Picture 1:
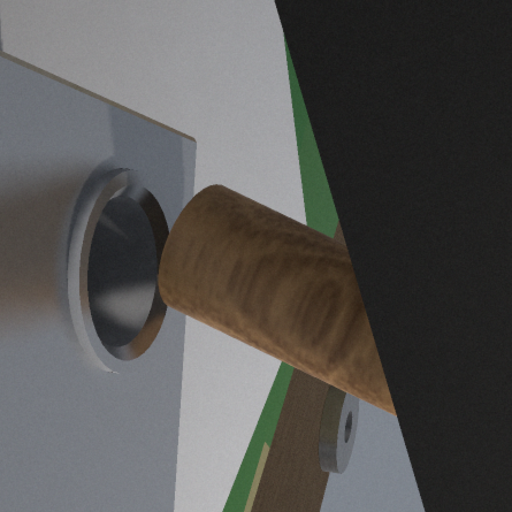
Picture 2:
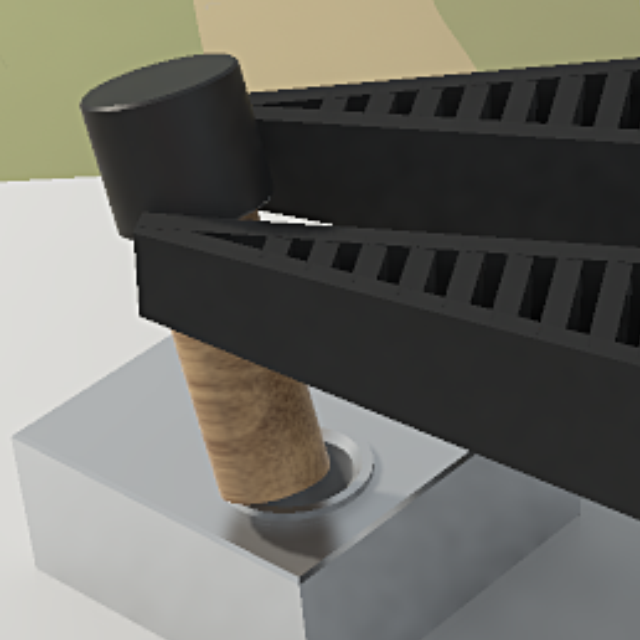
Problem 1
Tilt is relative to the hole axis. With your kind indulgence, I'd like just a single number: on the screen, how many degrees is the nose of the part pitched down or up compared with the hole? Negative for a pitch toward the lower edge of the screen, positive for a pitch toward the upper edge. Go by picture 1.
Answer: +17°
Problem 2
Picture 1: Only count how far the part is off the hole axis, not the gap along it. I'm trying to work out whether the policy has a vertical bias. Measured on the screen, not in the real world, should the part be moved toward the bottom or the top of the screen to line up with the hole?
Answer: Bottom
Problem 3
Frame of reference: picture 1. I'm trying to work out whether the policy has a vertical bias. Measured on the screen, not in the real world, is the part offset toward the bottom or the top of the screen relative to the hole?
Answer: Top
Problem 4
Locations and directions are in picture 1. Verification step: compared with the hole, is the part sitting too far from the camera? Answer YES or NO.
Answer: YES
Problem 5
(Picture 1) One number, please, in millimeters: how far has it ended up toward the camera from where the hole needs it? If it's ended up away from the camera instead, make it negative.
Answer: -8.1 mm
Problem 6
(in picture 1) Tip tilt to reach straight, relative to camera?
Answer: 3° toward the camera.
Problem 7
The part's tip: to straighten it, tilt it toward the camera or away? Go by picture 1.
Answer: Toward, by 3°.
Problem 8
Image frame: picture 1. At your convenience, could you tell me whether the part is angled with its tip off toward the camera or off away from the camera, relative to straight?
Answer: Away
